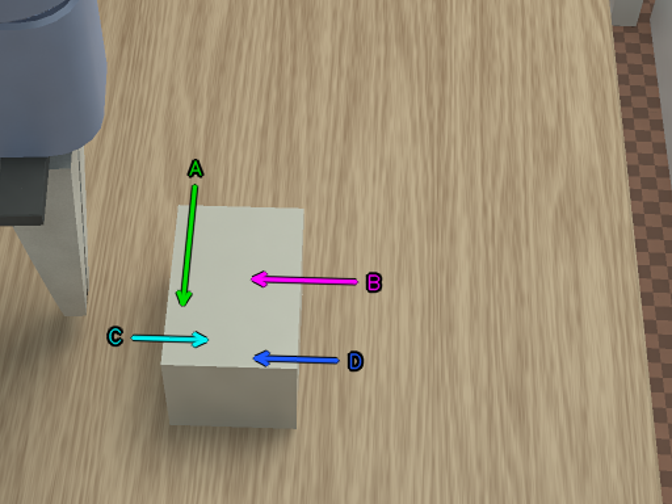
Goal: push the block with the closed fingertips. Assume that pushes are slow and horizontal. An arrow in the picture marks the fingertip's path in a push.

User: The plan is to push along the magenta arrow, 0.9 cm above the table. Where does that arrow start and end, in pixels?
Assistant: From [355, 281] to [253, 279]

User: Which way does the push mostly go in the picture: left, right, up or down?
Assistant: left

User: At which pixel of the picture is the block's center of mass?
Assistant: [237, 316]

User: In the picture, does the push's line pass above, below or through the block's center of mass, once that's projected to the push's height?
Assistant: Above it

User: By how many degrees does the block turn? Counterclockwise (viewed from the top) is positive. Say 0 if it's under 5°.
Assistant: 25
